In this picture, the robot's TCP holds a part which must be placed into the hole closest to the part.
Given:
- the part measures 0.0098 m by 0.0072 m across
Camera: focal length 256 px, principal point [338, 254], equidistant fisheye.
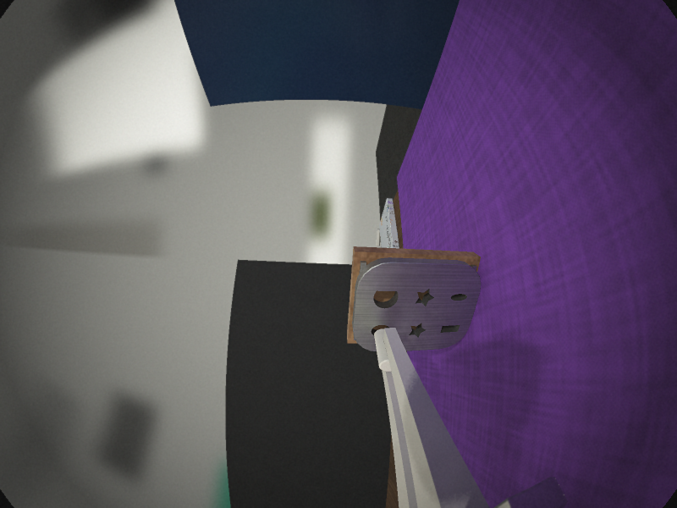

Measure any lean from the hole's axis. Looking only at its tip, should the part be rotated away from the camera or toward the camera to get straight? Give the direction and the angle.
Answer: Toward the camera, 8°
